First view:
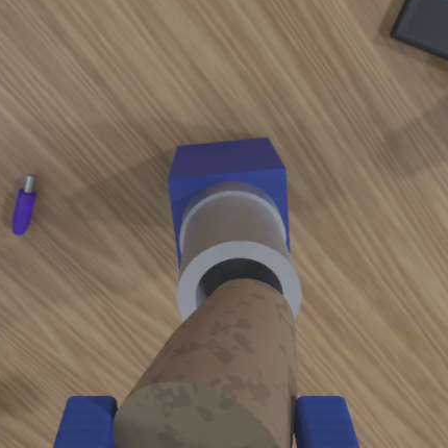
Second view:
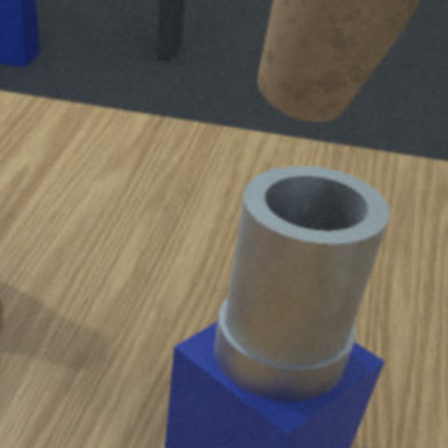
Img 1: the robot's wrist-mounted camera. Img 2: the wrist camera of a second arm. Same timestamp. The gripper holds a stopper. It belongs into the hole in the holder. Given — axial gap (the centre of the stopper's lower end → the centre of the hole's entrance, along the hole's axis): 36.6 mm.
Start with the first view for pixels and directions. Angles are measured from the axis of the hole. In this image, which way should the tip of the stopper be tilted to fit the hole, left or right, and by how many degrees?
Left, 16.0 degrees

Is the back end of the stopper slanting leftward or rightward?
It slants leftward.

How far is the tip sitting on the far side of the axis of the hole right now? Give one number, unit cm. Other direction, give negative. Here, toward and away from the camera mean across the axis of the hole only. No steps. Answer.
-1.54

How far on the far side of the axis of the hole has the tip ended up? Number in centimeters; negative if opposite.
-1.54

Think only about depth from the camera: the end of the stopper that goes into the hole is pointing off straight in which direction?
Away from the camera
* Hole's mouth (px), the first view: [239, 297]
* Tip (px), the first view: [249, 319]
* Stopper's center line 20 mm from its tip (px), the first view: [231, 367]
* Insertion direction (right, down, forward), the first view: [0.01, -0.30, 0.95]
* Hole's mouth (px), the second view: [316, 202]
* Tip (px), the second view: [302, 89]
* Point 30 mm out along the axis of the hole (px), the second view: [340, 101]
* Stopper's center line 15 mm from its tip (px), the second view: [327, 33]
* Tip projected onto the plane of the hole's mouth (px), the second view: [277, 217]
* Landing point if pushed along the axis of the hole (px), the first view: [240, 256]

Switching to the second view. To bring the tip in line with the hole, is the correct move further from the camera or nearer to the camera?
Further

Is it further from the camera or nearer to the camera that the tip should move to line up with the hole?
Further
